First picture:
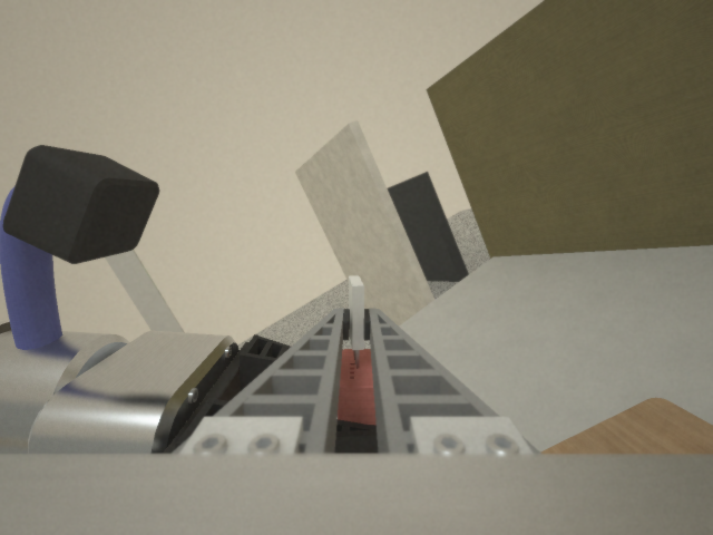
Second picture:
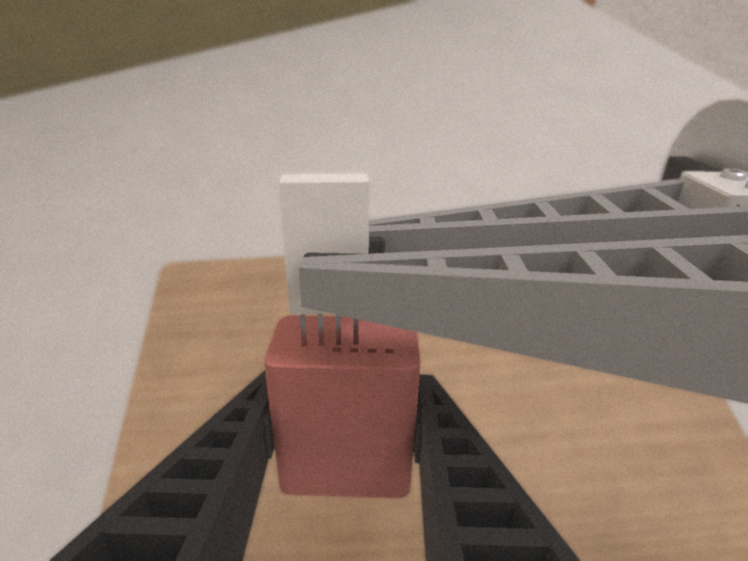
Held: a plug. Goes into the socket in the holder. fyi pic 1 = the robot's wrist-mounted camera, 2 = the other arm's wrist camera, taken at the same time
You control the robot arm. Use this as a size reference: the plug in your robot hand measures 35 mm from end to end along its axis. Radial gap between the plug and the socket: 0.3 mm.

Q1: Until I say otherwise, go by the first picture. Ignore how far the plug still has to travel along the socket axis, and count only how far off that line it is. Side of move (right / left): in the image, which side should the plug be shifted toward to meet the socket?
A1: Left
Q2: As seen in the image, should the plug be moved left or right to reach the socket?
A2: Left
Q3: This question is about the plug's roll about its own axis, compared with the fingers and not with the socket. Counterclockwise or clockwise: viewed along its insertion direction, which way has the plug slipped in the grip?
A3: It has slipped counterclockwise in the grip.
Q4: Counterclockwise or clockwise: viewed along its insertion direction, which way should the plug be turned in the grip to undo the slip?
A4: It should be turned clockwise in the grip.
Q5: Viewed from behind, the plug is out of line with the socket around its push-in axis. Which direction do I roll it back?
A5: Clockwise
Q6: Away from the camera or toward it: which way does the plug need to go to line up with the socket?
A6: toward
